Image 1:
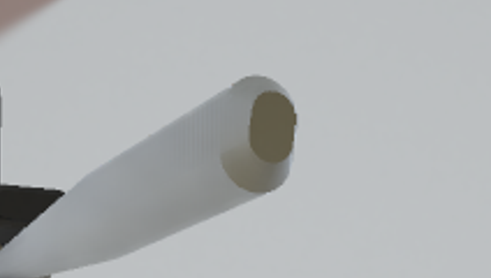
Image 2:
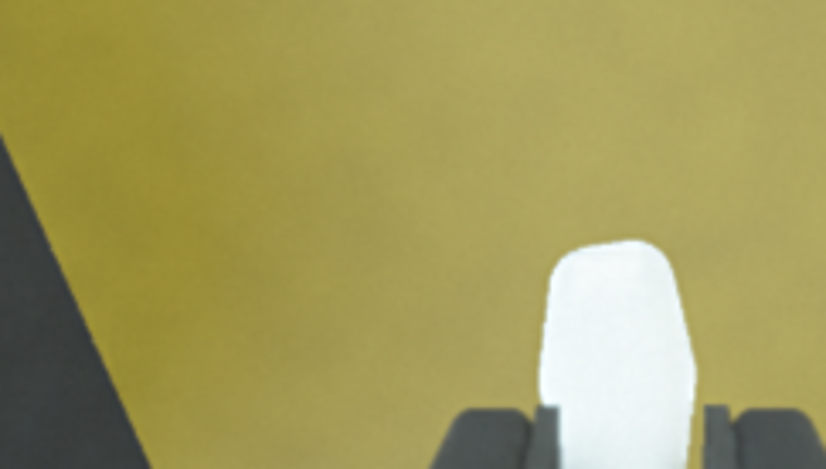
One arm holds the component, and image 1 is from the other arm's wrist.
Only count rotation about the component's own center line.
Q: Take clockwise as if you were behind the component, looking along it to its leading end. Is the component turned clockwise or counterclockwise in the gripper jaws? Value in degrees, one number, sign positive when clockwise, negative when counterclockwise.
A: -9
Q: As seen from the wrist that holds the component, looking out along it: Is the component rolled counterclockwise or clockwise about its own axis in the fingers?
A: counterclockwise
